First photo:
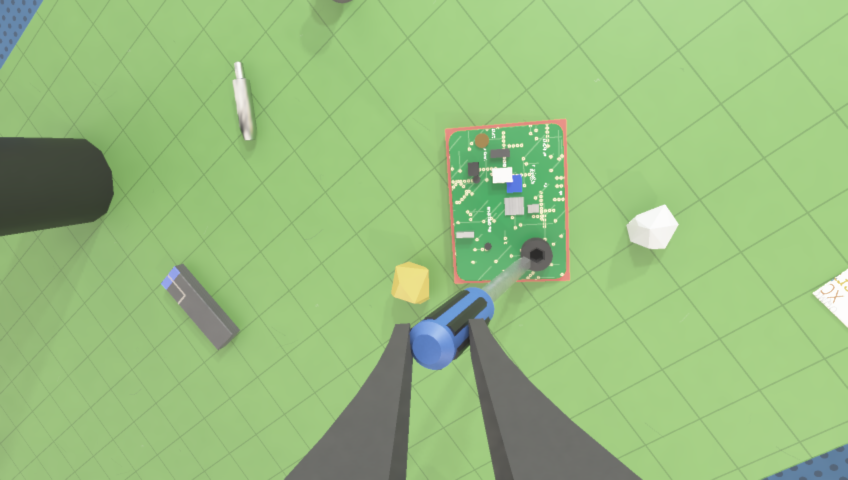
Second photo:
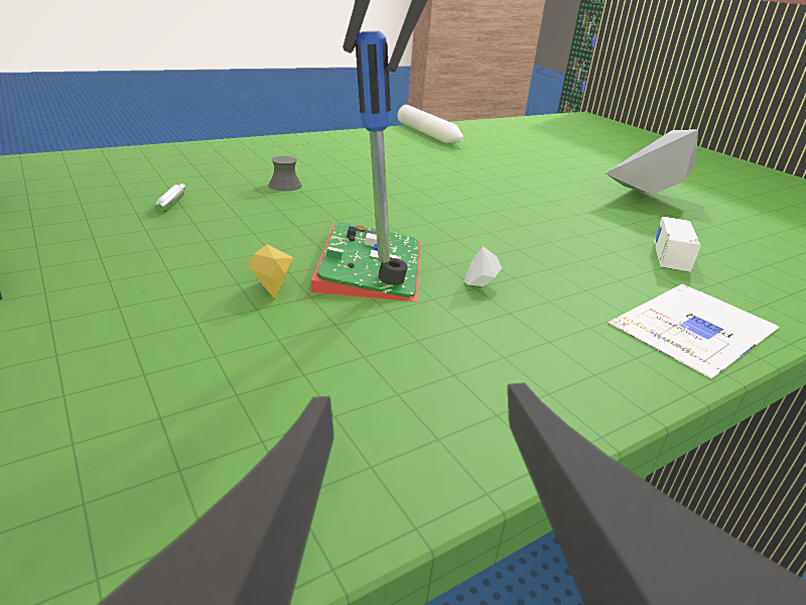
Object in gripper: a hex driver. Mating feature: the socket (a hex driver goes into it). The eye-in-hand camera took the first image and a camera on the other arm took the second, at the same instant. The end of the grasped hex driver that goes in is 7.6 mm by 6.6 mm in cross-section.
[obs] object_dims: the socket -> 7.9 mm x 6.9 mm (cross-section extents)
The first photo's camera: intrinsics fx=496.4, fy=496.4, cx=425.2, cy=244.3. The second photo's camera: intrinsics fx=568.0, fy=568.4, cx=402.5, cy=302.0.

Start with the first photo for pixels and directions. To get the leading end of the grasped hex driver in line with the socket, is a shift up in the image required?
Yes
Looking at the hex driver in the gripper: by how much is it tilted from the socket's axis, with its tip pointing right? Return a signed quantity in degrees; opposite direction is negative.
+14.2
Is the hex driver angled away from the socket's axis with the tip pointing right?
Yes
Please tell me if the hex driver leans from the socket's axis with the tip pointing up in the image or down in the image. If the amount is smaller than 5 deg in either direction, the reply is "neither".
neither
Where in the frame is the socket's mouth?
x=536, y=256
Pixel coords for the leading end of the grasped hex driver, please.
x=524, y=263
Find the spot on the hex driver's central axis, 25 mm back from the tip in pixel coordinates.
x=512, y=274
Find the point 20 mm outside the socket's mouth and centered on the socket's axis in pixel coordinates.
x=538, y=264
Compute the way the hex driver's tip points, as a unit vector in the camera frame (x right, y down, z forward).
[0.41, -0.18, 0.89]
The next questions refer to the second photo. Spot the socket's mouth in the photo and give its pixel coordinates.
x=394, y=263
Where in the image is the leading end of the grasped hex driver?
x=384, y=260
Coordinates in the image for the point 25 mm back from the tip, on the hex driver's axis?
x=381, y=221
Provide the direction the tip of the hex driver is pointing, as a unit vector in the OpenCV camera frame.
[0.04, 0.87, 0.50]
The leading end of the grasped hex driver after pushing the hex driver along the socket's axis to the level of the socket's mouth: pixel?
x=383, y=263
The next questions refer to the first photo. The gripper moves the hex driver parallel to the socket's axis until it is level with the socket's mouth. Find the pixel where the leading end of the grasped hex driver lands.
x=524, y=262
